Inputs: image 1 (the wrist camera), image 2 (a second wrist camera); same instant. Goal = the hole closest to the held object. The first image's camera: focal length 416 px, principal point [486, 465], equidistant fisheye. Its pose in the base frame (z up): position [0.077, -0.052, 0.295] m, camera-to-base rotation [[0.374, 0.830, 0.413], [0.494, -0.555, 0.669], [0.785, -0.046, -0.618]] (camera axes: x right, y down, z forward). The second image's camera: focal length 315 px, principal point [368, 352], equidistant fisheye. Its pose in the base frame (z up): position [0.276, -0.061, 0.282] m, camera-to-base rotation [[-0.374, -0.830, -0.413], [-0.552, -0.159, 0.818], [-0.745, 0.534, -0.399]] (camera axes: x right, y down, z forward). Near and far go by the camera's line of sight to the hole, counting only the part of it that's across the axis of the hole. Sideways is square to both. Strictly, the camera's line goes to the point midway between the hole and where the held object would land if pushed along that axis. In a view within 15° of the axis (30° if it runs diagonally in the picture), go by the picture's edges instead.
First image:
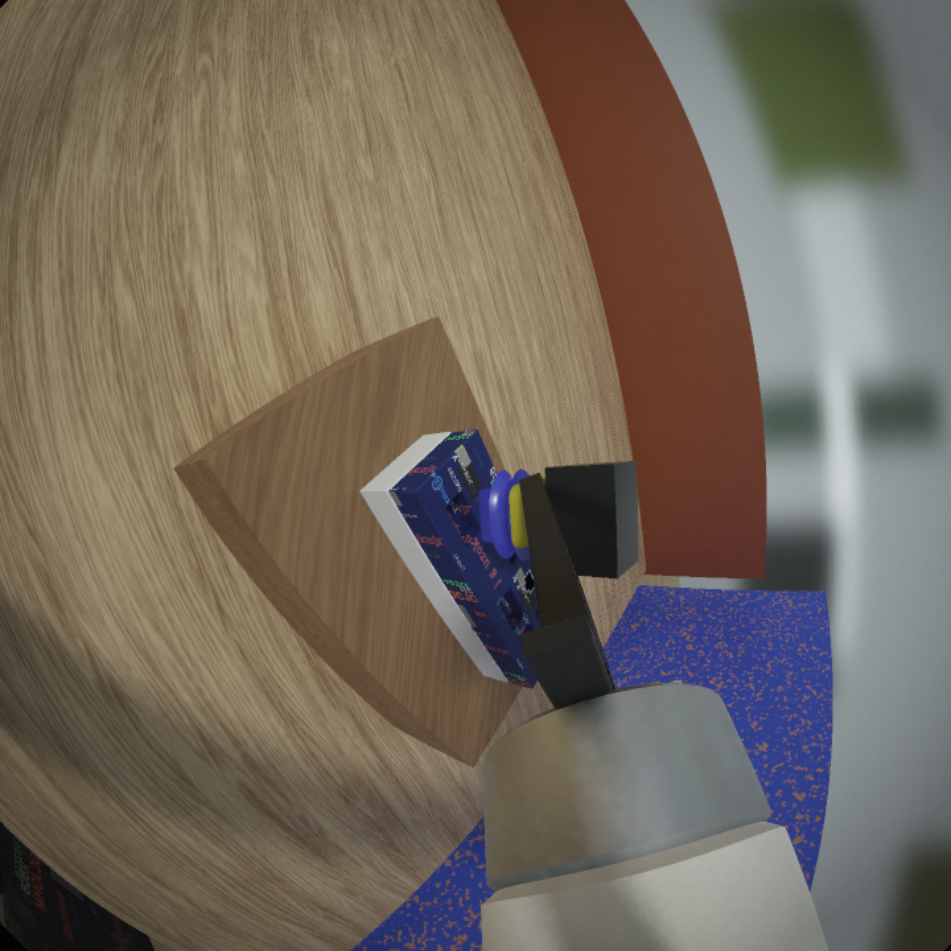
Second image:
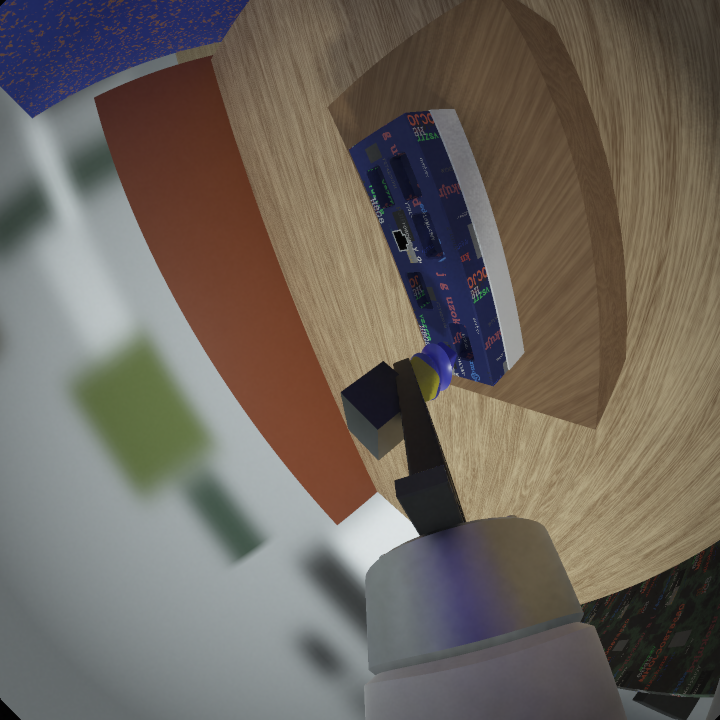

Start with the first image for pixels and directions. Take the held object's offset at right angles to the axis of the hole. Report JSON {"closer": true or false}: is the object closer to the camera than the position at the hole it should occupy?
{"closer": true}
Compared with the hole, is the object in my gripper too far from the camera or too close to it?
It's too close to the camera.
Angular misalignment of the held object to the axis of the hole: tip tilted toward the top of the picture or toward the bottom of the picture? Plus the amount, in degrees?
0°
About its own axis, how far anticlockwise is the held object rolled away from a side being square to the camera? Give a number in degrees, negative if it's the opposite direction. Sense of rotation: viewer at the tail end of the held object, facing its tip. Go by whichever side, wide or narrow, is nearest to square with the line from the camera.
9
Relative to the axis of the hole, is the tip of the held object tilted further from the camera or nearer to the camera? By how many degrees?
1° nearer
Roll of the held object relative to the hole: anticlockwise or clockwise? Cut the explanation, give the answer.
clockwise
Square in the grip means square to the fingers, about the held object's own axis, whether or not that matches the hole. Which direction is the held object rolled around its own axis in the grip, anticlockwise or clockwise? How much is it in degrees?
31° clockwise
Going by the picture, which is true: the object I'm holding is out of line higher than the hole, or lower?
higher
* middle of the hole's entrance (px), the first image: [465, 519]
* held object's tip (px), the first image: [488, 514]
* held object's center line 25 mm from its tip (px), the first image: [533, 515]
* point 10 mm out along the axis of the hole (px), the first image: [481, 520]
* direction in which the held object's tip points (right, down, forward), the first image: [-0.79, 0.05, 0.61]
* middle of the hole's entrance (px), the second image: [460, 342]
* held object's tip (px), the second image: [445, 359]
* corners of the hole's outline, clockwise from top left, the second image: [446, 323], [464, 325], [473, 361], [457, 357]
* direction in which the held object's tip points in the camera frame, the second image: [0.75, -0.53, 0.39]
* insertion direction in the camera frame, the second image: [0.75, -0.53, 0.40]
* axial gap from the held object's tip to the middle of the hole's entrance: 15 mm
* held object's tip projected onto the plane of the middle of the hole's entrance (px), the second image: [460, 346]
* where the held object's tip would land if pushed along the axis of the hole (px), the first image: [463, 513]
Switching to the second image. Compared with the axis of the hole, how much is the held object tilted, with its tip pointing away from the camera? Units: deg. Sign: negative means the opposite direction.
0
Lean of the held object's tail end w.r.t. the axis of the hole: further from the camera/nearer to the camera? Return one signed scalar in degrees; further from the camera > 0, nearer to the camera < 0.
0
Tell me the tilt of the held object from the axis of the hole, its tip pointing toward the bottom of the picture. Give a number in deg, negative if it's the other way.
1
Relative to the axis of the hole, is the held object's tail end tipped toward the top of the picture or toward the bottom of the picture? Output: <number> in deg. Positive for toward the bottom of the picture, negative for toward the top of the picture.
-1
